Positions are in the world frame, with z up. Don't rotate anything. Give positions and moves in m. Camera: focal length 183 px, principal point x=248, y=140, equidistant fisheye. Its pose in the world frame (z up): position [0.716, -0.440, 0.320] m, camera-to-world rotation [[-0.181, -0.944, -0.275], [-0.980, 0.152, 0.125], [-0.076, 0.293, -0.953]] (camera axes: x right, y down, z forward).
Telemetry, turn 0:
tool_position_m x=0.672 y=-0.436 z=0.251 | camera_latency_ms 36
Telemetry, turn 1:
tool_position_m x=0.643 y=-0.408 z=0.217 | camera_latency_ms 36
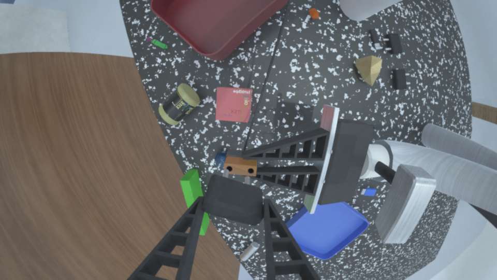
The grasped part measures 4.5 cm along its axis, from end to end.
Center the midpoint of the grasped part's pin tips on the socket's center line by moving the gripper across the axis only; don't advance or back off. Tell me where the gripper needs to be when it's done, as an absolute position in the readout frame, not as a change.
x=0.643 y=-0.410 z=0.217
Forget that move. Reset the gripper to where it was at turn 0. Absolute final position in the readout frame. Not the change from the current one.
x=0.672 y=-0.436 z=0.251
